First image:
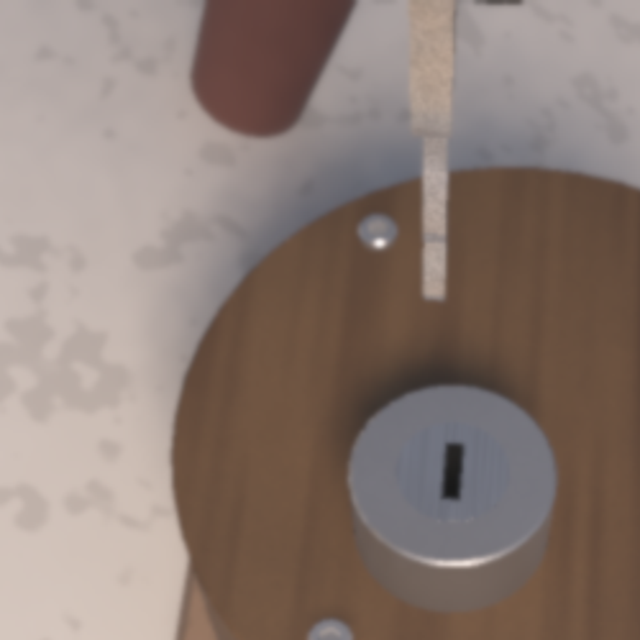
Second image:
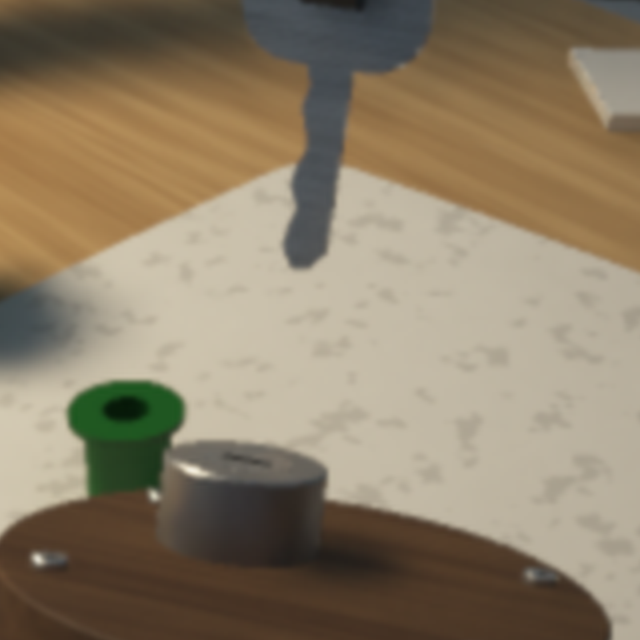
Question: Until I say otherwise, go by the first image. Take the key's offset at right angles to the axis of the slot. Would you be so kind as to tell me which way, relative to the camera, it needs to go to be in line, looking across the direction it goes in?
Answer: Toward the camera
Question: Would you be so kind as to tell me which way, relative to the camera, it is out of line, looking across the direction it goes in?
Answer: Away from the camera
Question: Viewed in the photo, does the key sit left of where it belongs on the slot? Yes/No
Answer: Yes
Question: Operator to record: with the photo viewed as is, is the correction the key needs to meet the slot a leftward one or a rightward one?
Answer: Rightward
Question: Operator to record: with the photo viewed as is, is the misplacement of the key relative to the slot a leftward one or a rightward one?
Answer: Leftward
